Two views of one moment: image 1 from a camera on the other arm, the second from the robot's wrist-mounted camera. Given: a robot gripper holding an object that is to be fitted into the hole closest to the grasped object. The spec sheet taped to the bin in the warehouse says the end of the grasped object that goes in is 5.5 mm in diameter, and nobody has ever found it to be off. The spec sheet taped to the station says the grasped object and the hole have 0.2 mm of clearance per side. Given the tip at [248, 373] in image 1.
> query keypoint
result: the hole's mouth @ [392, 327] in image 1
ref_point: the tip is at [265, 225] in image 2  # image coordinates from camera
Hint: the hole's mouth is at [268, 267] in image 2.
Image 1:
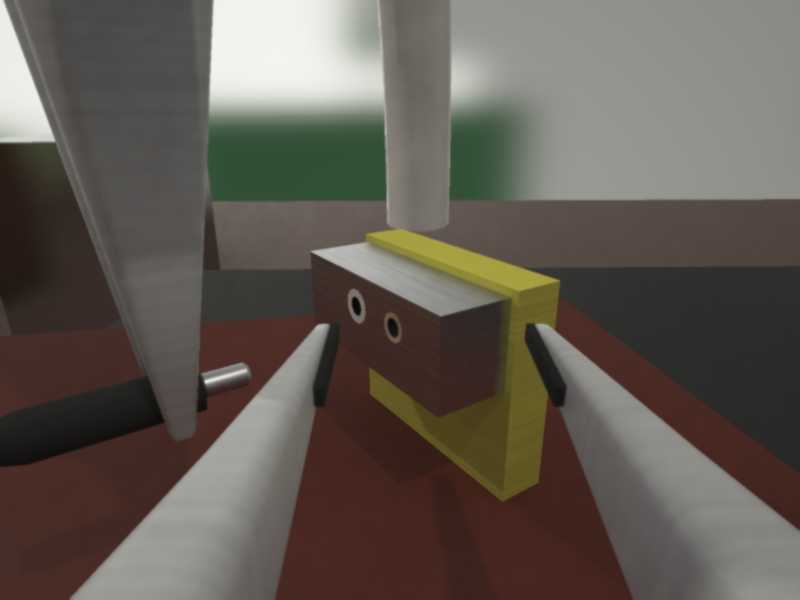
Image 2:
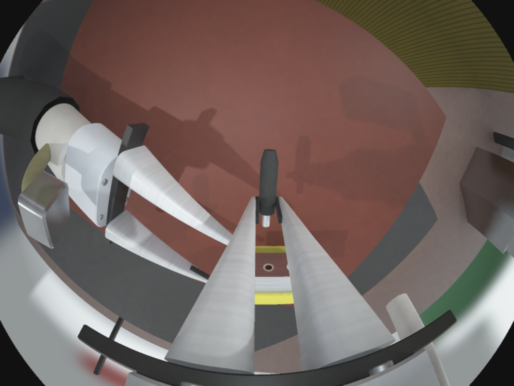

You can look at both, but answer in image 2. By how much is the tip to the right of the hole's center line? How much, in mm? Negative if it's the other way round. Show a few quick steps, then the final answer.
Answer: Tip at [265, 225], hole at [268, 267]
Gap along the axis ≈ 42.4 mm
Pushed straight in, it lands at [263, 267]
Its miss has a component of 4.7 px to the left
Scale that way ≈ 1.21 px/mm
Offset = 4.7 / 1.21 = 3.9 mm
Answer: -3.9
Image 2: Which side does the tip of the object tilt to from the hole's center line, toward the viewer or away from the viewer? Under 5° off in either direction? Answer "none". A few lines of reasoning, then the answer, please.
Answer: If it were straight, the object would be seen about 55° from end-on
It's seen about 57° from end-on
Its rear end leans 57 - 55 = 2° away from the viewer, so its tip points toward the viewer
Answer: none
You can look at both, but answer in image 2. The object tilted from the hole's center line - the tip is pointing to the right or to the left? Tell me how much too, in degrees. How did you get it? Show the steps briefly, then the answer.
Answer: Tip at [265, 225]
50 mm back along its center line: [269, 152]
If it were straight, that would be at [268, 152]
The difference has a component of 1.9 px to the right
At about 1.73 px/mm, that's 1.9 / 1.73 = 1.1 mm
Its rear end leans asin(1.1 / 50) = 1° that way, so its tip points to the left
Answer: 1° left
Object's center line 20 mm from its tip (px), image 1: [156, 399]
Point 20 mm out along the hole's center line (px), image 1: [328, 344]
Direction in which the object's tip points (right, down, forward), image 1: [0.84, -0.22, 0.49]
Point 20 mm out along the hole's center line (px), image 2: [269, 249]
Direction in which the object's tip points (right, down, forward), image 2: [-0.03, 0.93, 0.38]
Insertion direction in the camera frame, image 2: [-0.01, 0.92, 0.40]
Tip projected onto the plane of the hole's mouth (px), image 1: [400, 332]
